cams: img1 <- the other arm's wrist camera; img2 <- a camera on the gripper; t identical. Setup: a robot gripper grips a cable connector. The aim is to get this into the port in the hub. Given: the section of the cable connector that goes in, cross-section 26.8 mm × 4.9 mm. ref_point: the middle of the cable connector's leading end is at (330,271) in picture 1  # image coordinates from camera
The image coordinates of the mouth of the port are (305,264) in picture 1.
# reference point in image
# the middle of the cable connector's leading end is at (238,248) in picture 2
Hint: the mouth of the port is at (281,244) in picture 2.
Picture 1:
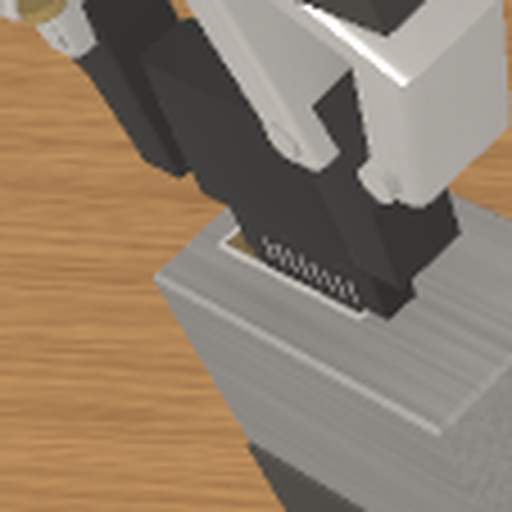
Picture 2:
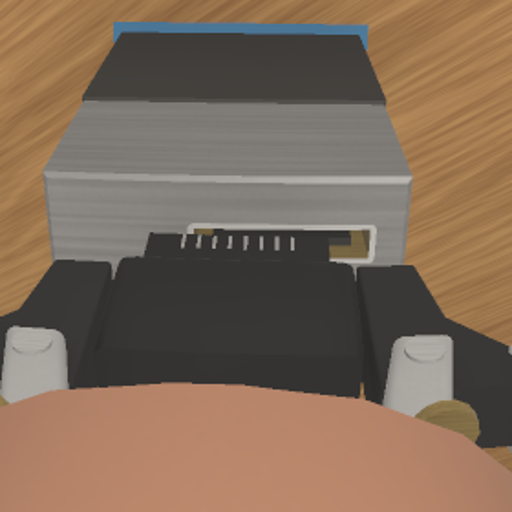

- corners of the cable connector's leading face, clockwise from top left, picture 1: (248,247), (276,223), (417,296), (388,322)
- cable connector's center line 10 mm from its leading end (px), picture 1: (303,208)
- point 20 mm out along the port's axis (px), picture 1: (241,141)
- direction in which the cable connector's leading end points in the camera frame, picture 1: [0.31, 0.57, 0.76]
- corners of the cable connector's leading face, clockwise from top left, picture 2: (149,231), (328,236), (326,262), (151,258)
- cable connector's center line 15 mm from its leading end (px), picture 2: (233,308)
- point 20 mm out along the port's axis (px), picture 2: (284,319)
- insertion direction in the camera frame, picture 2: [0.00, -0.30, 0.95]
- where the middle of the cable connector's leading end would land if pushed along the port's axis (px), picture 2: (239,241)
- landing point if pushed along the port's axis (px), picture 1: (336,283)
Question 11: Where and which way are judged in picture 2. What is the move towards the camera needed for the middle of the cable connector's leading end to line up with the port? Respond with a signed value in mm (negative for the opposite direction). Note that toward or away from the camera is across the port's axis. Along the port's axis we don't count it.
-0.4
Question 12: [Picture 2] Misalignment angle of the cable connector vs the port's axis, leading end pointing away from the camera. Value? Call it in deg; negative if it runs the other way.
-3
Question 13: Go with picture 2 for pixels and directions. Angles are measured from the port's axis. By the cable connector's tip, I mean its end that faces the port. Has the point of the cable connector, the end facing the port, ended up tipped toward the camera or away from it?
Toward the camera
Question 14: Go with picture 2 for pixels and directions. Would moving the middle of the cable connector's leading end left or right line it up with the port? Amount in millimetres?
6.6 mm right
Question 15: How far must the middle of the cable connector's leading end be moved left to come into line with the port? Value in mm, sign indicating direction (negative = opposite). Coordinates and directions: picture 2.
-6.6
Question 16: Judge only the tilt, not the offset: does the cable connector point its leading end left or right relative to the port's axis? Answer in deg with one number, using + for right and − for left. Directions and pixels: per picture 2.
1
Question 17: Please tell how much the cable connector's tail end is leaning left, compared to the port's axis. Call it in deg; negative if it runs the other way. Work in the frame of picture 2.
1
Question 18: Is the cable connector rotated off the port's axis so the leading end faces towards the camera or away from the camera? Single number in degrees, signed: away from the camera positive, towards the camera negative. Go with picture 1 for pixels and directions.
0
